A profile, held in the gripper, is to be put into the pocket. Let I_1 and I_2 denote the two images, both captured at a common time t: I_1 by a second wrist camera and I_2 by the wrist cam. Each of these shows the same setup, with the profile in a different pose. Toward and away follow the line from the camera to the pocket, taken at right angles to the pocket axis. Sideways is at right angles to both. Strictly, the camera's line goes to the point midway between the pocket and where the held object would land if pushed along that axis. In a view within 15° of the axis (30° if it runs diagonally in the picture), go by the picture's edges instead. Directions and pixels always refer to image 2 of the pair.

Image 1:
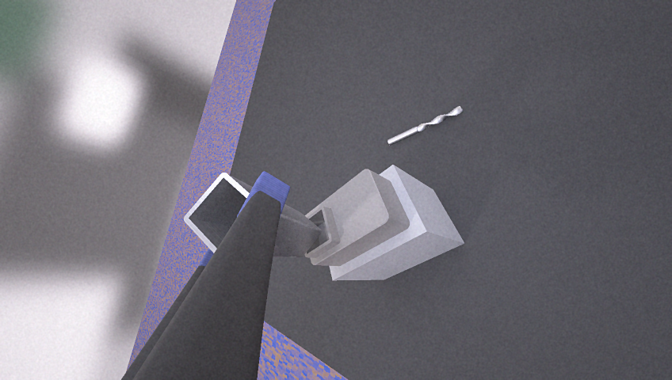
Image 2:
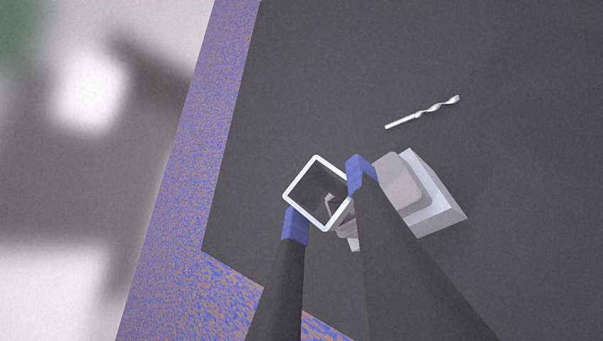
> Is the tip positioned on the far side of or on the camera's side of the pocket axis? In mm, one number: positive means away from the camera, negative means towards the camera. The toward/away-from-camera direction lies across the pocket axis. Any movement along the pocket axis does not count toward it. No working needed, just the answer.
+5.4
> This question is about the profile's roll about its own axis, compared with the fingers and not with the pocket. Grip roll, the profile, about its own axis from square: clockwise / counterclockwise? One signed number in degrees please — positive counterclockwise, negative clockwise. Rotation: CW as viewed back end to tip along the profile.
+22
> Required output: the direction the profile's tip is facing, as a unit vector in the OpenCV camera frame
[0.19, 0.26, 0.95]
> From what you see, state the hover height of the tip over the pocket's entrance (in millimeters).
10.9 mm

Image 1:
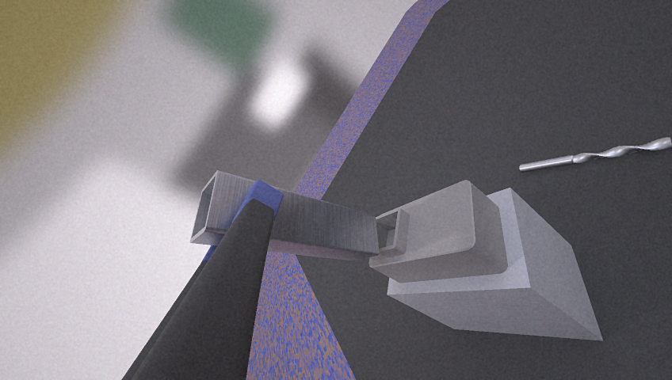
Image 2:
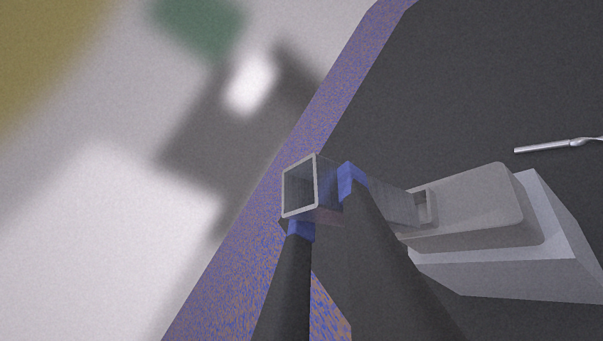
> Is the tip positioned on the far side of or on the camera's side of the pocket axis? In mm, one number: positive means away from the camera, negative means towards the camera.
-11.7
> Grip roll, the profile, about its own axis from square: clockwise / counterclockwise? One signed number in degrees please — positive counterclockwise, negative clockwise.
-15
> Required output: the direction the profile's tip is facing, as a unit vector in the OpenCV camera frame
[0.76, 0.26, 0.59]
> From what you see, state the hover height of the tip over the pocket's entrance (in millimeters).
18.3 mm

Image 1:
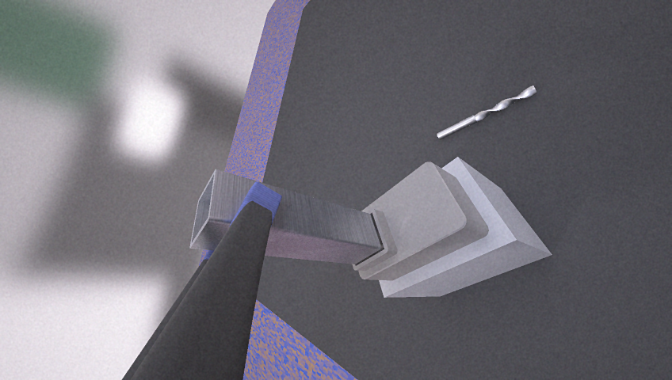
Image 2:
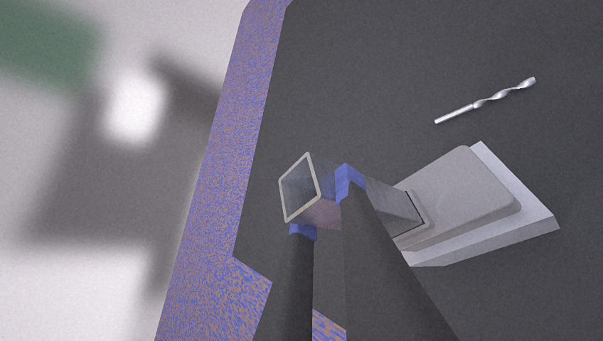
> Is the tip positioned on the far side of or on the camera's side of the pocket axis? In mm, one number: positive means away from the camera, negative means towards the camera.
0.0
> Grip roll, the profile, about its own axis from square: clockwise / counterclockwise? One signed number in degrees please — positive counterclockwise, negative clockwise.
0
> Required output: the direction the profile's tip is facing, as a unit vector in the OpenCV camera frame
[0.76, 0.26, 0.59]
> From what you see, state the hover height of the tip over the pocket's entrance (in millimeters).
2.5 mm

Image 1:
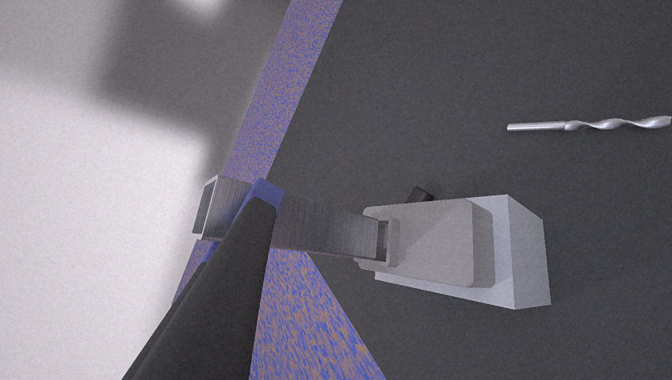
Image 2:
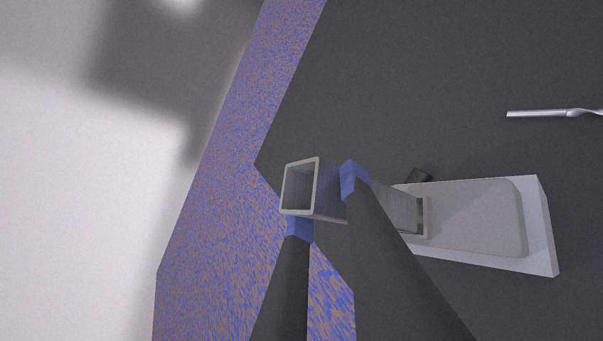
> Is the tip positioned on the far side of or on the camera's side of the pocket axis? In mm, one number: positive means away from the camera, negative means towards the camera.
+0.1
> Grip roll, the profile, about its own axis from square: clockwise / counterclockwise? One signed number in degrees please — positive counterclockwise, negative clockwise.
-28
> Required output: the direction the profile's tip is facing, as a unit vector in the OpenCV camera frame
[0.76, 0.26, 0.59]
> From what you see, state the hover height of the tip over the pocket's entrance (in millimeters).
10.8 mm

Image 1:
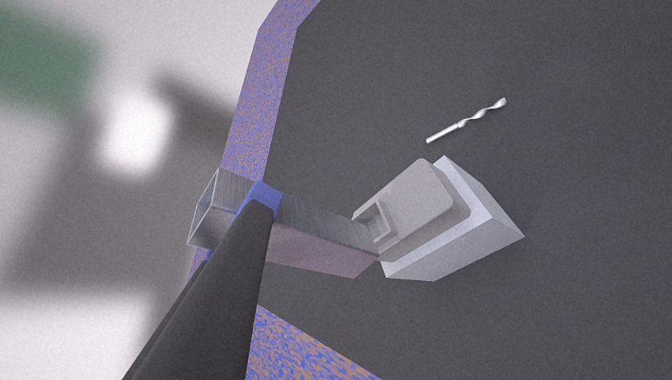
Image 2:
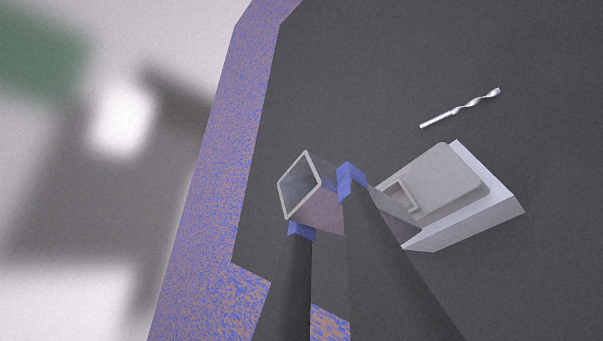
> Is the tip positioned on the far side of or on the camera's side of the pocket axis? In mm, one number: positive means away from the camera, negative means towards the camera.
-24.5
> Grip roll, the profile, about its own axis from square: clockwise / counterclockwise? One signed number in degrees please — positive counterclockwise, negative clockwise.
+11
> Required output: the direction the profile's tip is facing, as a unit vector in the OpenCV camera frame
[0.75, 0.35, 0.56]
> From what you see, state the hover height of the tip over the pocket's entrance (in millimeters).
28.7 mm

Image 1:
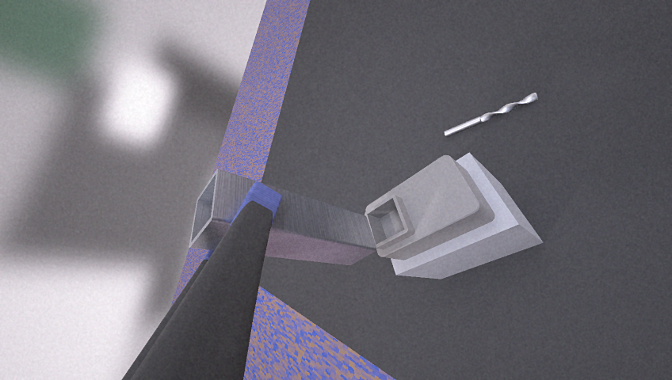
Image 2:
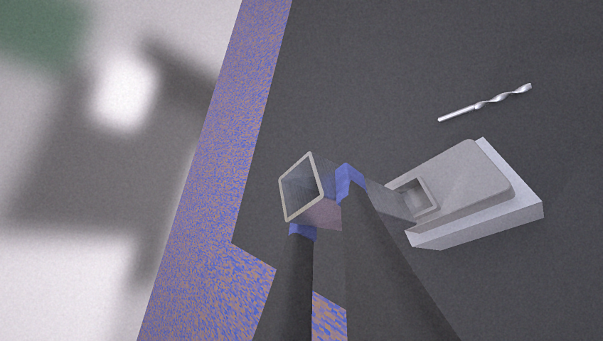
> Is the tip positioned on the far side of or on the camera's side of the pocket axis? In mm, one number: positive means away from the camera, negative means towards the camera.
-5.2
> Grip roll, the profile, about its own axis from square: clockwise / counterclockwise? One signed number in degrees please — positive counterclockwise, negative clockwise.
0
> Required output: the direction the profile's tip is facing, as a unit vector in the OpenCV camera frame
[0.73, 0.28, 0.63]
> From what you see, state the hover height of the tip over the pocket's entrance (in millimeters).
29.3 mm
